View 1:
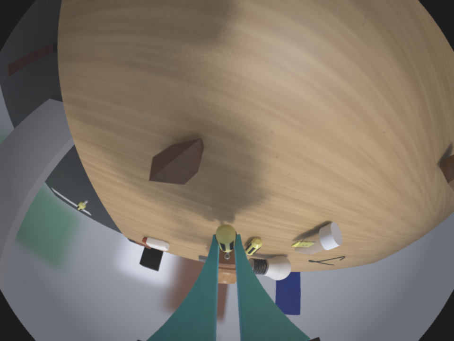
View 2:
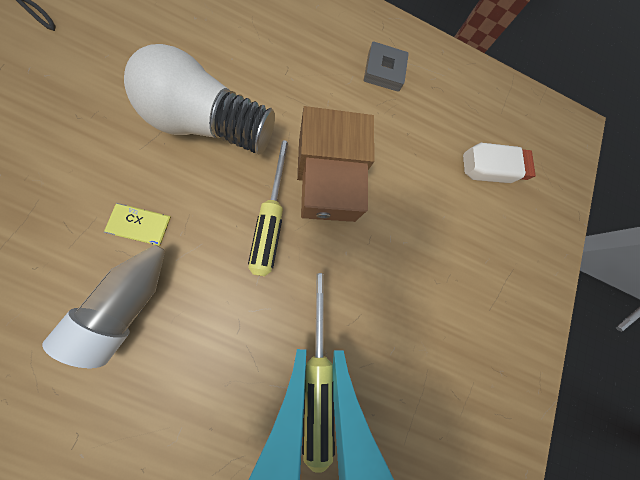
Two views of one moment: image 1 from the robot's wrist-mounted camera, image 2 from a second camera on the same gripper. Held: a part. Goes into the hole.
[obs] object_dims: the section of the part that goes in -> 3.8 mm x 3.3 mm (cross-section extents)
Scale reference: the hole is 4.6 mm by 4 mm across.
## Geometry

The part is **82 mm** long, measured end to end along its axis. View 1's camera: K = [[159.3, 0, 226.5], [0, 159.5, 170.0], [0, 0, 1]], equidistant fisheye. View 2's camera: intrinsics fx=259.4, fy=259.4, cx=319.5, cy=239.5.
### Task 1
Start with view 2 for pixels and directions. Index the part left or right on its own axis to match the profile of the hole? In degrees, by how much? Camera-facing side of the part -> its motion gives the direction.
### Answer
Can't tell exactly from this view: somewhere between 2 degrees left and 61 degrees right. A closer look or another angle would help.

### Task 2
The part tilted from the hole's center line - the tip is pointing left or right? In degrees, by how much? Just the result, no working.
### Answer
left, 1 degree

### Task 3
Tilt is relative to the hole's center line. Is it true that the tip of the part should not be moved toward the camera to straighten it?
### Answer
No

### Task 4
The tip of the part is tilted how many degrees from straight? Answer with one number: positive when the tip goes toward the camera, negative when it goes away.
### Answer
-6°

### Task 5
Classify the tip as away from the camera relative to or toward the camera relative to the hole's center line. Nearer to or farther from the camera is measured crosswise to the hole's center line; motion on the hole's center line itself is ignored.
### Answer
toward

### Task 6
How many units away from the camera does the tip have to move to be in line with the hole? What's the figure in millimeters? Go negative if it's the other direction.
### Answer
2.4
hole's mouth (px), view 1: (227, 256)
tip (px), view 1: (227, 252)
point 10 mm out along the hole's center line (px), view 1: (227, 254)
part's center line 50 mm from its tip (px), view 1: (226, 243)
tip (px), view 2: (320, 273)
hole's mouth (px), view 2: (323, 216)
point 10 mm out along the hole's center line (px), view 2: (322, 234)
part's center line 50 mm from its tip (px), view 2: (319, 382)
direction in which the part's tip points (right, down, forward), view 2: [0.01, -0.95, 0.30]
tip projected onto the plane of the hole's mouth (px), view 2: (321, 215)
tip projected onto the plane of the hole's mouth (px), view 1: (228, 257)
